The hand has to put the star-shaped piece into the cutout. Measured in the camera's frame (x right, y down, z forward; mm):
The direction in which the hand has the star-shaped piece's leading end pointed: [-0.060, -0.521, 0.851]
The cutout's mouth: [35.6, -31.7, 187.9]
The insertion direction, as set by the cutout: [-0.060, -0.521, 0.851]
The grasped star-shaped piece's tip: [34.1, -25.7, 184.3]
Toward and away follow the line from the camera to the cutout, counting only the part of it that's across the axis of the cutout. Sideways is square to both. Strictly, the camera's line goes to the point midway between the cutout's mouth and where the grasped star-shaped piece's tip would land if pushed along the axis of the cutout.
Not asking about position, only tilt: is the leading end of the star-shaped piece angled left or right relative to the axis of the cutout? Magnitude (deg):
0 deg
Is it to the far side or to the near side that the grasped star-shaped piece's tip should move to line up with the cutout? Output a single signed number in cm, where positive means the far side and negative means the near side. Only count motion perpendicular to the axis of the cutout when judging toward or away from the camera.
-0.18
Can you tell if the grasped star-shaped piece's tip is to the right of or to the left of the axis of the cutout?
left
